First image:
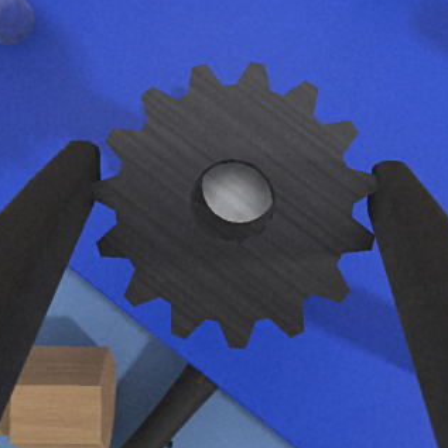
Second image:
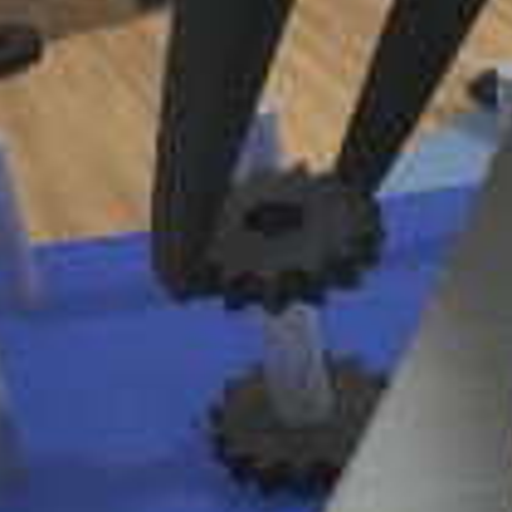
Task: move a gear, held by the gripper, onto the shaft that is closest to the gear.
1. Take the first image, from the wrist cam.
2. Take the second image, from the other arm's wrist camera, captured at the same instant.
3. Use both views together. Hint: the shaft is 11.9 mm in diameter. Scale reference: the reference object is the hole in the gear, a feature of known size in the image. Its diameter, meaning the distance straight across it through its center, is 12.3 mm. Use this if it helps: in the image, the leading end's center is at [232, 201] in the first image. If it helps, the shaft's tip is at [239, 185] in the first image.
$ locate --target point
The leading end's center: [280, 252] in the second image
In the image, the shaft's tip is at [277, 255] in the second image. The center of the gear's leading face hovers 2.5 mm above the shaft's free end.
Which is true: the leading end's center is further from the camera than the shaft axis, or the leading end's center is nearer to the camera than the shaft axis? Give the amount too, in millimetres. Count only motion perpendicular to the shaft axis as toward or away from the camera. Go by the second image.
Nearer, 2.8 mm
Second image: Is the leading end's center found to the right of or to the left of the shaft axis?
Right
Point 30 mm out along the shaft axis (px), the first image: [246, 178]
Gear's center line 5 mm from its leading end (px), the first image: [232, 201]
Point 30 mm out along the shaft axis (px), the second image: [258, 120]
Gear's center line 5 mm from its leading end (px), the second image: [277, 230]
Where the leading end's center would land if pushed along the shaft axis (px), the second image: [282, 263]
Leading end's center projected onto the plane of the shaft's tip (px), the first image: [232, 201]
